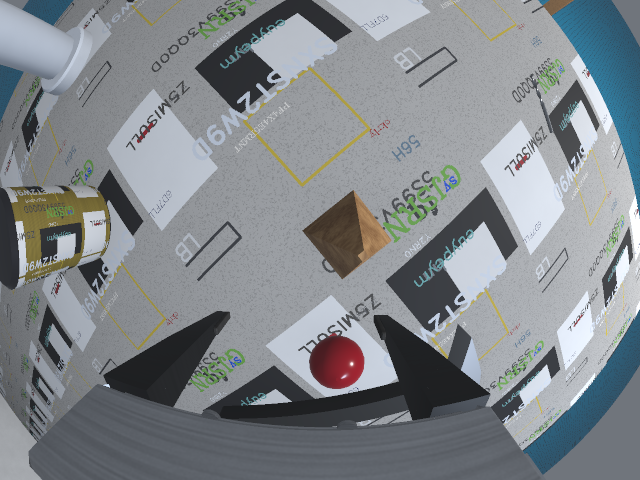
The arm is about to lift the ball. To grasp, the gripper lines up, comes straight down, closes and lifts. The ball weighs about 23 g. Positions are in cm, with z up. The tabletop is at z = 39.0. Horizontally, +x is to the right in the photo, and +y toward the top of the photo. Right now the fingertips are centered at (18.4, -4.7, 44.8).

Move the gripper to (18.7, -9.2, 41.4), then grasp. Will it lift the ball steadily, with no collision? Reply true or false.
false

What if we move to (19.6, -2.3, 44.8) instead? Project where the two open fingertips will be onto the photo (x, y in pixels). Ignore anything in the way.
(248, 272) and (399, 274)

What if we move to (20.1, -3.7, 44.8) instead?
(257, 298) and (404, 299)
